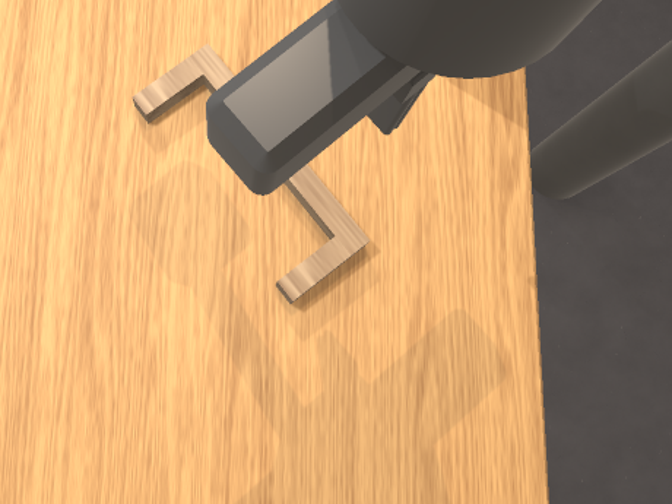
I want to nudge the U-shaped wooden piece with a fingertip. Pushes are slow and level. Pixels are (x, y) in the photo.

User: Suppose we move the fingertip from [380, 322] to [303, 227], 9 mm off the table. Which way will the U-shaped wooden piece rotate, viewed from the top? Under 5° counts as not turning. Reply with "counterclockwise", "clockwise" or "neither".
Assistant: neither
